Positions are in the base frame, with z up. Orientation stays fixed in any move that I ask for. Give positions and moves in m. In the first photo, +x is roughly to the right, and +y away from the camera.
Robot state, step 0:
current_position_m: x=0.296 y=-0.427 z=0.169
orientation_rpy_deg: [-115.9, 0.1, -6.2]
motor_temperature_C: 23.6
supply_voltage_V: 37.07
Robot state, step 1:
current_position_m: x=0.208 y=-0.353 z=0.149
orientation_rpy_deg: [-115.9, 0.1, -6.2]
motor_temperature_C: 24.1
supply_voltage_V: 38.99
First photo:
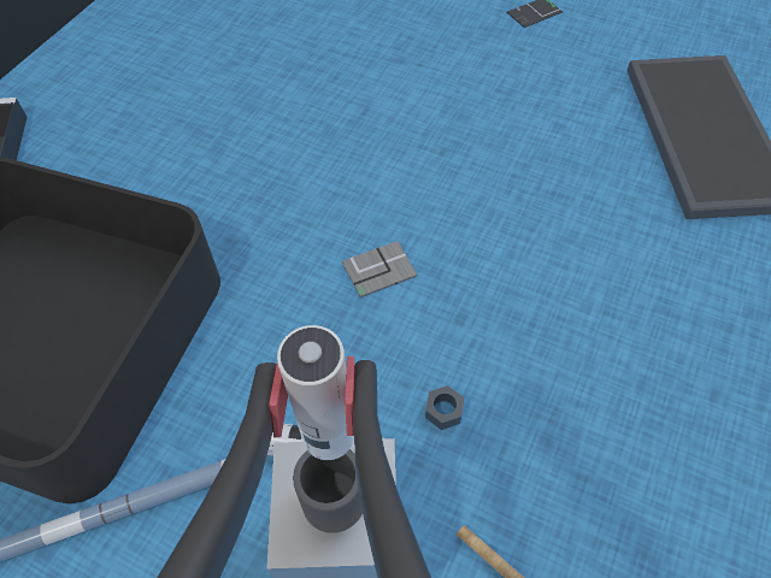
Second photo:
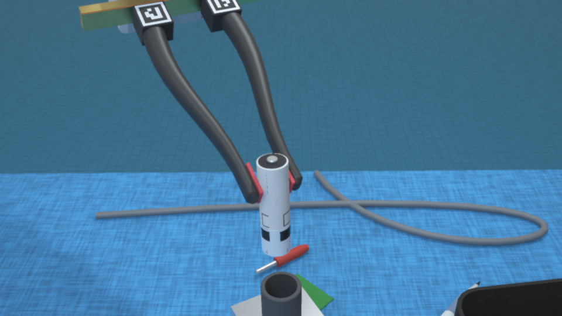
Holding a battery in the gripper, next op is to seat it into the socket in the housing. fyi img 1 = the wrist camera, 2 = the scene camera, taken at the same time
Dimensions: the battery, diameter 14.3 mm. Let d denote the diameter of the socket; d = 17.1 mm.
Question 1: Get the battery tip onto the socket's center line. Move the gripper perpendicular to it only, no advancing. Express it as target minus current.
x=-0.003 y=-0.001 z=0.000
